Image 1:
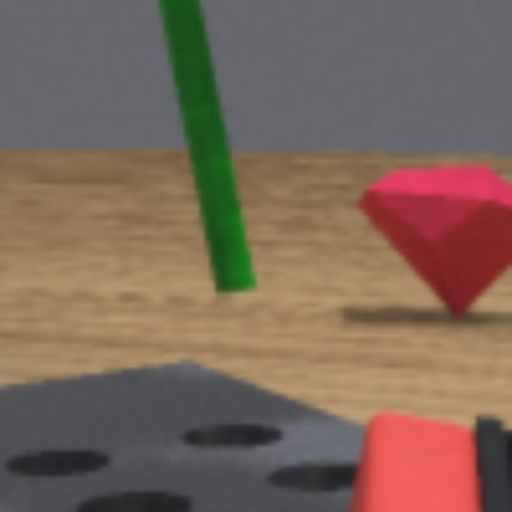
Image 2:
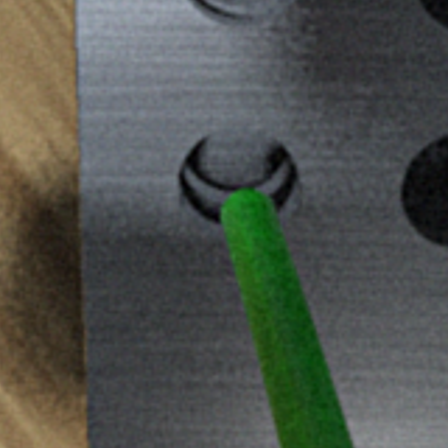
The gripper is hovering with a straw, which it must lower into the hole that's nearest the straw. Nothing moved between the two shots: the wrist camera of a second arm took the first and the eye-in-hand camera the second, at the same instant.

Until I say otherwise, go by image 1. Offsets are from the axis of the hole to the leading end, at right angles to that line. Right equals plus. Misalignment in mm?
1 mm

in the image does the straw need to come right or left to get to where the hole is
left

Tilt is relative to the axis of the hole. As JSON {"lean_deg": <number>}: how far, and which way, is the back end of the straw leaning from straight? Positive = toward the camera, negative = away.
{"lean_deg": -5}

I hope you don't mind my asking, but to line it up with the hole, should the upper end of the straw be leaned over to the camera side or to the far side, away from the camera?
Camera side

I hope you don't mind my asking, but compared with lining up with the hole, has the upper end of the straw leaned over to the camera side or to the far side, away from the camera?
Far side

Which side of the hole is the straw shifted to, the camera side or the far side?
The camera side, 4 mm.

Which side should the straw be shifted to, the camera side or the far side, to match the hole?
The far side, 4 mm.

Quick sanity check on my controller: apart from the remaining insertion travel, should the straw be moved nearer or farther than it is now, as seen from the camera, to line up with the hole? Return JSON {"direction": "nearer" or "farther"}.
{"direction": "farther"}

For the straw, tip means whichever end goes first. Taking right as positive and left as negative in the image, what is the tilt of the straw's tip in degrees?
9°
